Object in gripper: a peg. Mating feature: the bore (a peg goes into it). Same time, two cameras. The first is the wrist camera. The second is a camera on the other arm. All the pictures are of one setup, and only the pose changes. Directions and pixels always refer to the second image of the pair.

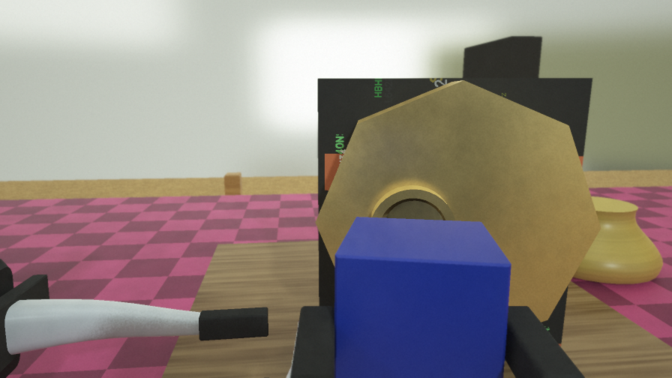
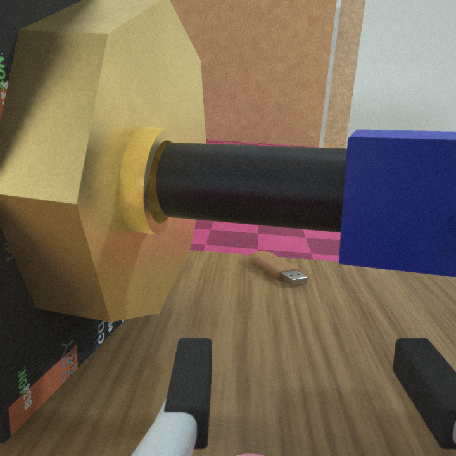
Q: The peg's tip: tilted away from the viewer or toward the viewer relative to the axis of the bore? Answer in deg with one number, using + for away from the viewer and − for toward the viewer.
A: 6
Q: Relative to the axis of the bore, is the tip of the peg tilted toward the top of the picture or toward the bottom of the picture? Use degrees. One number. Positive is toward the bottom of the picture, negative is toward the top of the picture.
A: 2
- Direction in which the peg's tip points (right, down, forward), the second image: [-0.95, -0.09, 0.30]

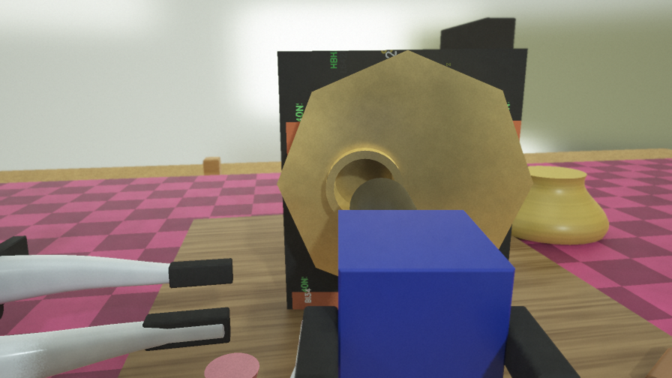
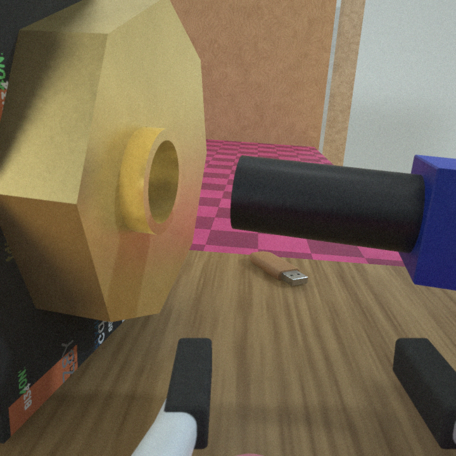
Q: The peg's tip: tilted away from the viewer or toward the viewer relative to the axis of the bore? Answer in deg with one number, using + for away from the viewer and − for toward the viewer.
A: -2
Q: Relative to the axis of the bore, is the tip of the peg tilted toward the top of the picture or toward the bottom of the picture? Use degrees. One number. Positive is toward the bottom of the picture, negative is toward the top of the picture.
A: -1
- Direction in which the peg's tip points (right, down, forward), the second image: [-0.98, -0.13, 0.18]

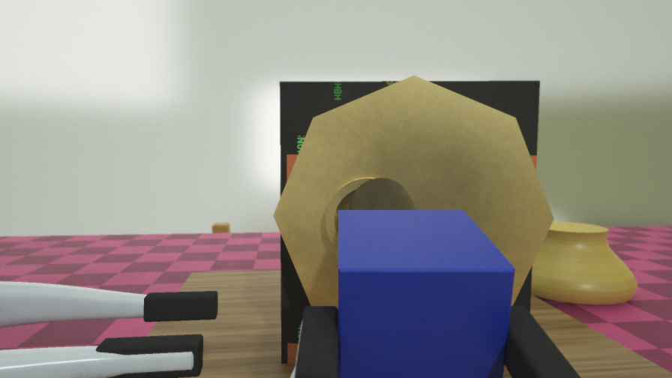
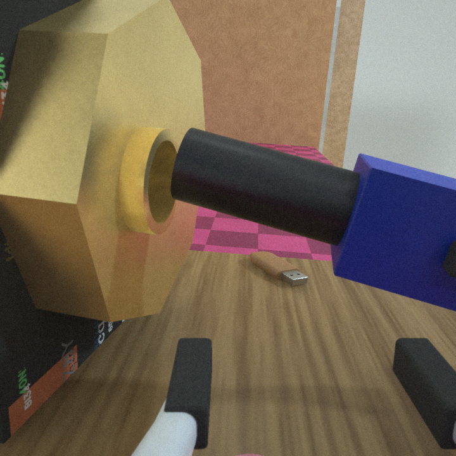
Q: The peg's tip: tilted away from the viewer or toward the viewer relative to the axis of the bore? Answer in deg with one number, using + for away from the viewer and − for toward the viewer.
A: -5
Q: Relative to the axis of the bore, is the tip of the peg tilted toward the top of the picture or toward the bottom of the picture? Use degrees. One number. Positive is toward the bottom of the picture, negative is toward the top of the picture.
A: -9
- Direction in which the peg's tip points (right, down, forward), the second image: [-0.95, -0.28, 0.10]

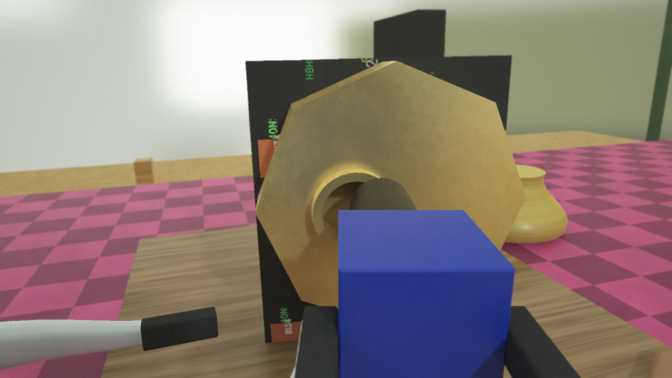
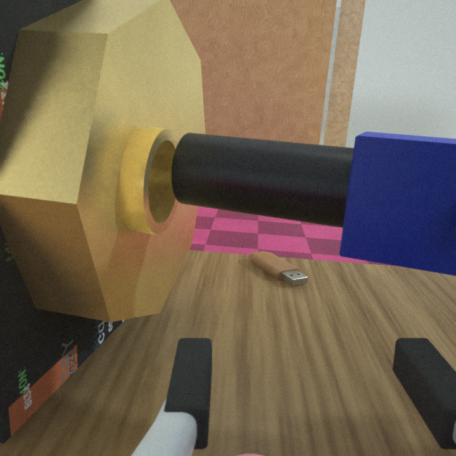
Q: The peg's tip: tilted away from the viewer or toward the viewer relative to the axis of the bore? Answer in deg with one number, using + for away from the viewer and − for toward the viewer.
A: 7
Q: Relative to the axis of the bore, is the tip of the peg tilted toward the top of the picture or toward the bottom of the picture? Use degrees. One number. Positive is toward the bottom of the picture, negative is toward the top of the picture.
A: -1
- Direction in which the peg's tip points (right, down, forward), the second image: [-0.94, -0.15, 0.32]
